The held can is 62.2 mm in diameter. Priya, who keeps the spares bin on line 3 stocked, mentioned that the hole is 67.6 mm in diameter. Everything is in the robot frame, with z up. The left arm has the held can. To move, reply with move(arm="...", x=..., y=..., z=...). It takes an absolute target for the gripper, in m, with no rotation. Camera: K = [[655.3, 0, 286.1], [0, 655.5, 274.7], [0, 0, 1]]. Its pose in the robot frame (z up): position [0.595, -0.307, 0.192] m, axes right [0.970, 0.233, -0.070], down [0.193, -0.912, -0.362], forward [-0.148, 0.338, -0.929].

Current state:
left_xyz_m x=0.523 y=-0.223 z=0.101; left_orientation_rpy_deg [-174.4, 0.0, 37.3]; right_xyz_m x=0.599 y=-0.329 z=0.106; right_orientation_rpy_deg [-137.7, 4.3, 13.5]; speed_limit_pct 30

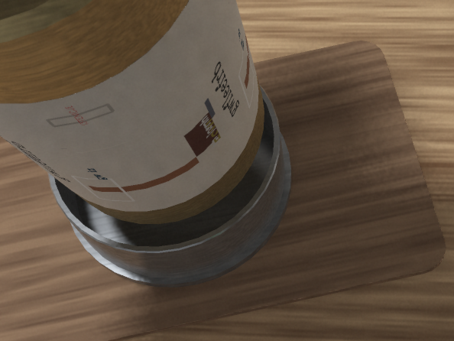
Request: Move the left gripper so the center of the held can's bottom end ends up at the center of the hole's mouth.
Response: move(arm="left", x=0.523, y=-0.226, z=0.094)

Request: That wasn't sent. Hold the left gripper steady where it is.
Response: move(arm="left", x=0.523, y=-0.223, z=0.101)
